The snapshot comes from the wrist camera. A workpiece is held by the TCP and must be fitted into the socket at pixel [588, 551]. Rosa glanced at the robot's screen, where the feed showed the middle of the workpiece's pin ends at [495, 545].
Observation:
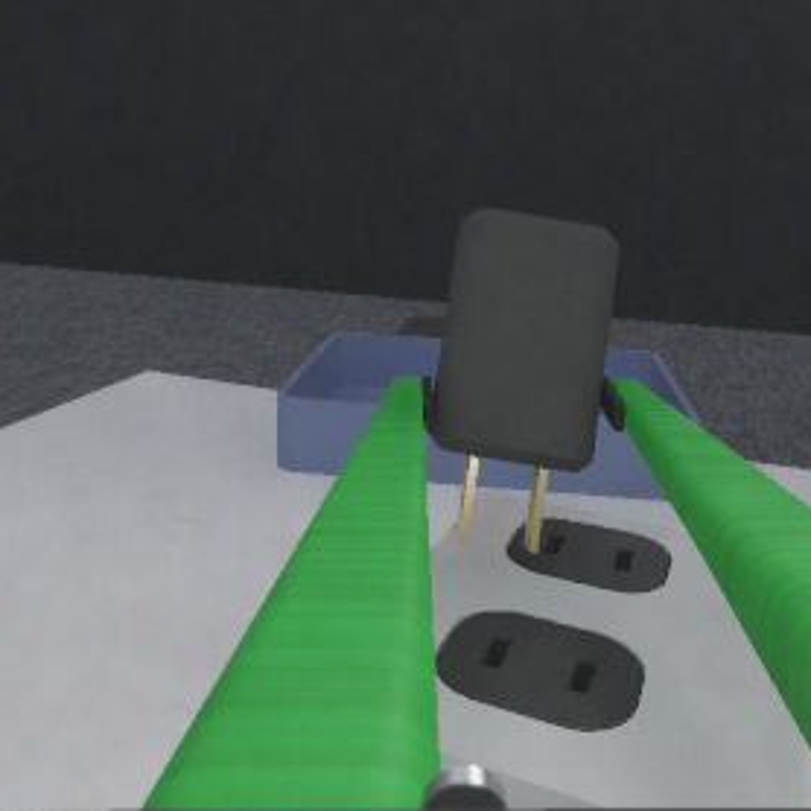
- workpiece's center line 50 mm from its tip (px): [533, 275]
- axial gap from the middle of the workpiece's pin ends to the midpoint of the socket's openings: 1.9 mm
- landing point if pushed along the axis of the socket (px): [494, 555]
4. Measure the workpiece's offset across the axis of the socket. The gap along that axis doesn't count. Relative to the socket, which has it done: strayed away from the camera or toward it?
toward
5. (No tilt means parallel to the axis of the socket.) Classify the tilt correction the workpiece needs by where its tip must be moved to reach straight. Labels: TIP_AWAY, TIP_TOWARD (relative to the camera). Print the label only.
TIP_AWAY
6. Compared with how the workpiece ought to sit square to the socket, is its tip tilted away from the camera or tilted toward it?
Toward it
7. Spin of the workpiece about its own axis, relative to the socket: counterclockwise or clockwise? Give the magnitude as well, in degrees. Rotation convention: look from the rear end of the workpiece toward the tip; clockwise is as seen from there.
counterclockwise, 24 degrees
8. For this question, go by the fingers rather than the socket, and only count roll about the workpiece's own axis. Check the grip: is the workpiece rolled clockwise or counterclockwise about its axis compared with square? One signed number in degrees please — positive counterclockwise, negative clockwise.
2
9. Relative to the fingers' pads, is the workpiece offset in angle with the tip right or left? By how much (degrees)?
left, 9 degrees
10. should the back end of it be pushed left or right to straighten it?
left
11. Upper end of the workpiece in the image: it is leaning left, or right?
right
